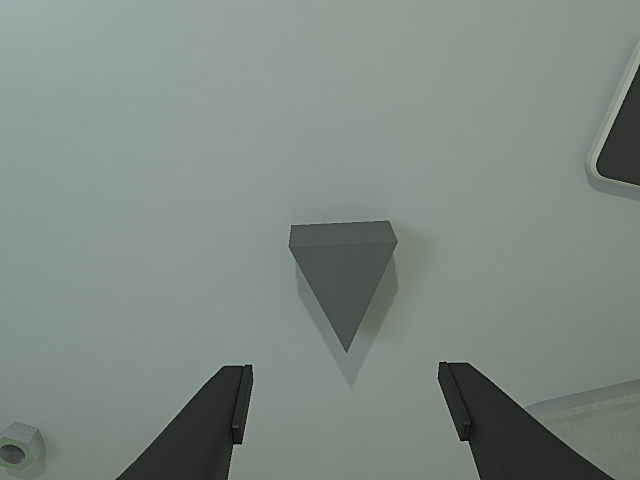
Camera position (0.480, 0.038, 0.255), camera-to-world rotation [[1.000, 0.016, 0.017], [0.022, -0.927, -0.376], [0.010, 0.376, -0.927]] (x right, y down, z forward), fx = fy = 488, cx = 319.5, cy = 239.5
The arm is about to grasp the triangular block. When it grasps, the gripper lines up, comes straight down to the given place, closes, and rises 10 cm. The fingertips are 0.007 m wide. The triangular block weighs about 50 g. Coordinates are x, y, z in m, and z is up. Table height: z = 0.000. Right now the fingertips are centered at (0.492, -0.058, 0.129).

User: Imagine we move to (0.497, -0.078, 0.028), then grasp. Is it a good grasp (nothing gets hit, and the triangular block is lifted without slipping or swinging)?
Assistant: Yes.

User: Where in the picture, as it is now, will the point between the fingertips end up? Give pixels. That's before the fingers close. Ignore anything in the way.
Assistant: (343, 281)

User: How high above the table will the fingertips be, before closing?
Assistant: 0.028 m

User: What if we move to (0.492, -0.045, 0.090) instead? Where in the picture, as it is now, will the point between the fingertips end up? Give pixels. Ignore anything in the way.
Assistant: (340, 277)

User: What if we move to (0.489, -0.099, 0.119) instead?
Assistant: (333, 448)

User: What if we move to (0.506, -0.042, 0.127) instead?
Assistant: (395, 324)

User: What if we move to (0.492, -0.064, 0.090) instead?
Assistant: (339, 322)

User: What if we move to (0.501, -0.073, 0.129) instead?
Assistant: (374, 410)

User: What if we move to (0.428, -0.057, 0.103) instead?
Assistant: (164, 322)
